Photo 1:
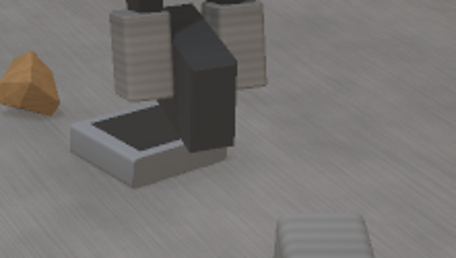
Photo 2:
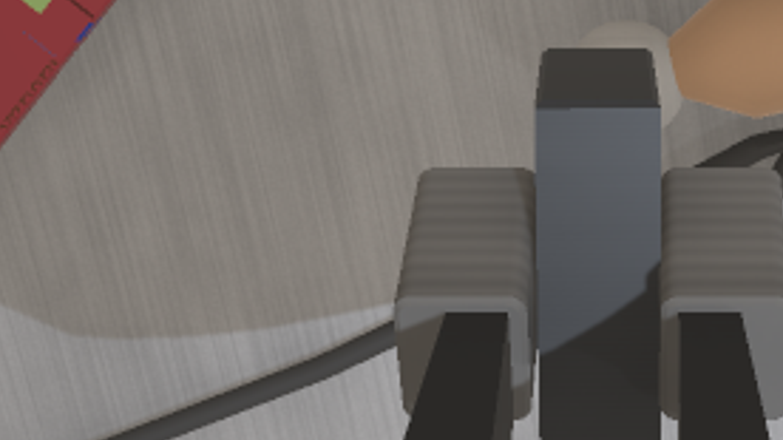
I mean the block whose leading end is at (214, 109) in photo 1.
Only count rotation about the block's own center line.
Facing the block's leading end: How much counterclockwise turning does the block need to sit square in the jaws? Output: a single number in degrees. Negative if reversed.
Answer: -2
